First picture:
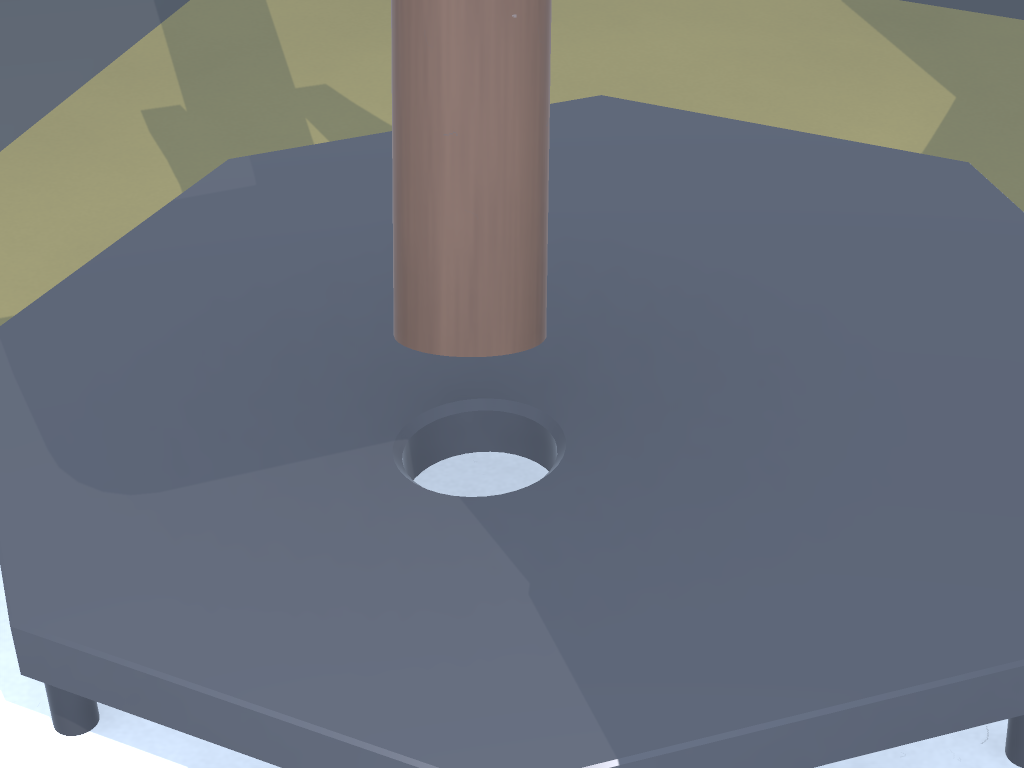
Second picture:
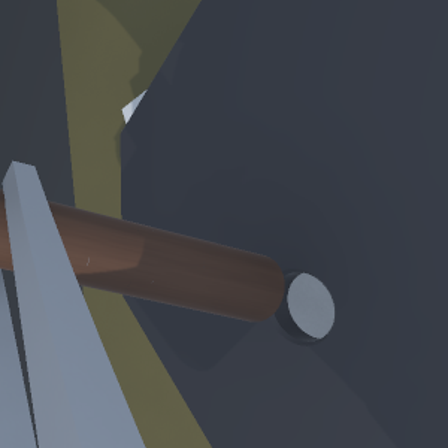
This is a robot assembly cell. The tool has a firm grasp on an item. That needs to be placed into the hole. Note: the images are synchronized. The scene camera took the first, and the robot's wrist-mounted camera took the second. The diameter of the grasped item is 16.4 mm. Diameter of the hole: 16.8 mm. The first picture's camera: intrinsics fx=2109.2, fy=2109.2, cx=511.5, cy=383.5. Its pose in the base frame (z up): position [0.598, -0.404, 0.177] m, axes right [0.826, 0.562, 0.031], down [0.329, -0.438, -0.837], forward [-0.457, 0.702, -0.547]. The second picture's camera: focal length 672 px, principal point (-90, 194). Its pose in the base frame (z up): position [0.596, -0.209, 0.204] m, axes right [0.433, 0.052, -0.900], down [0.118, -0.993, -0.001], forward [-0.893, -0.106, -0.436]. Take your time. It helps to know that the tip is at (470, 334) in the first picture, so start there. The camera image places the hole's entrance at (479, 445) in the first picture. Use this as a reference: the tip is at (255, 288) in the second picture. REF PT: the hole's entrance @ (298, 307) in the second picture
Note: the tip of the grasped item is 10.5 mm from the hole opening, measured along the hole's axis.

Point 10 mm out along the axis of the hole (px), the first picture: (474, 367)
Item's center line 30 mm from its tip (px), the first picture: (471, 55)
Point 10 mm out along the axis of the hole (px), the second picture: (269, 310)
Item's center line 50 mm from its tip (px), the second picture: (80, 247)
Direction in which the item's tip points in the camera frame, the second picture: [0.93, 0.22, 0.30]
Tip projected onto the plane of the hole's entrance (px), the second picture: (287, 284)
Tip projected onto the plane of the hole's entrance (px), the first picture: (475, 415)

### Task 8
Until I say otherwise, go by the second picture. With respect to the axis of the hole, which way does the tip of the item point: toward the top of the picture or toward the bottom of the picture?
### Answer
Down

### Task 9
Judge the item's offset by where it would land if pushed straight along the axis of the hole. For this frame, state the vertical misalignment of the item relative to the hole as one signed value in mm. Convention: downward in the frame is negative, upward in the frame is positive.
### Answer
+6 mm

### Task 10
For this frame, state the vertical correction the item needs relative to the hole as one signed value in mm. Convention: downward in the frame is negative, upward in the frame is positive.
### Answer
-6 mm

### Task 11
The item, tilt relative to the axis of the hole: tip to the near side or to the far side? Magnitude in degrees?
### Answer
0 deg

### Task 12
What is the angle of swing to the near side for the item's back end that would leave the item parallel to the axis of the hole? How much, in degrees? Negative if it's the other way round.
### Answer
0

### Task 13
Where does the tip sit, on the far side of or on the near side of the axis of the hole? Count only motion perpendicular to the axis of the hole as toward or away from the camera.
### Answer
Far side

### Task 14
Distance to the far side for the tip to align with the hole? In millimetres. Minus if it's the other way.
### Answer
-2

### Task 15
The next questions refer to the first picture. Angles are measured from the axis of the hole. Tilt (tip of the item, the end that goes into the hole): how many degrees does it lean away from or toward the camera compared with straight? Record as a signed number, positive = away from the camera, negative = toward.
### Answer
-14°

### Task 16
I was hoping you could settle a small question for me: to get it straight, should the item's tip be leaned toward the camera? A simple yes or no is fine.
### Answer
No
